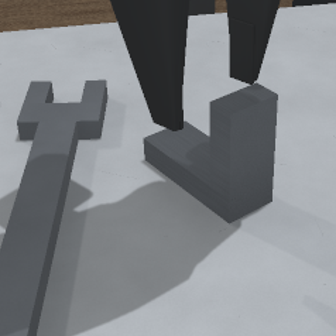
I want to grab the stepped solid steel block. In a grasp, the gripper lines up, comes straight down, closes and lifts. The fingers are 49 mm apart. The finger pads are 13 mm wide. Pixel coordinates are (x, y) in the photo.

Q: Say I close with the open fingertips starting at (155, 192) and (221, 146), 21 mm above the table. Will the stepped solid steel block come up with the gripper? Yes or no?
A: No
